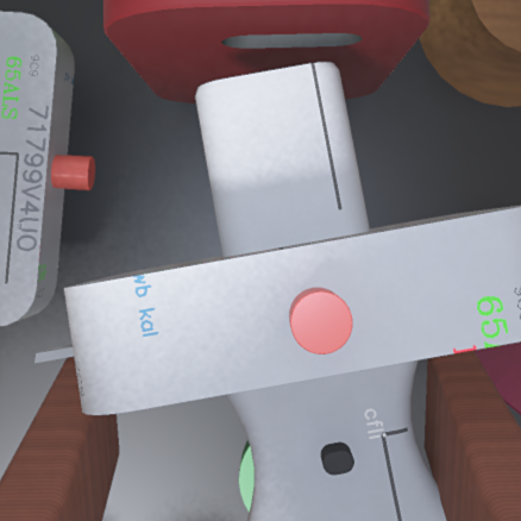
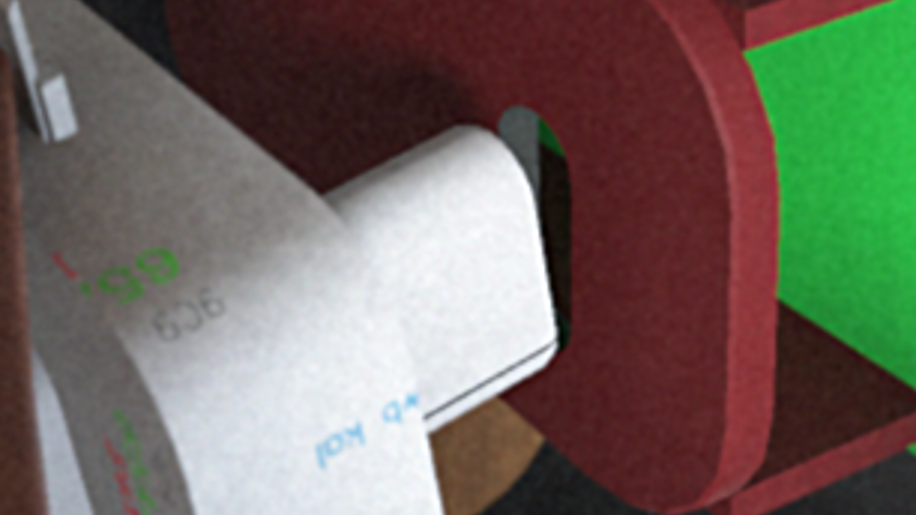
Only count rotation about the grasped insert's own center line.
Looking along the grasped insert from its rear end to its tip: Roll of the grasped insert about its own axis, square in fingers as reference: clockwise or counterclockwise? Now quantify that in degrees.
0°
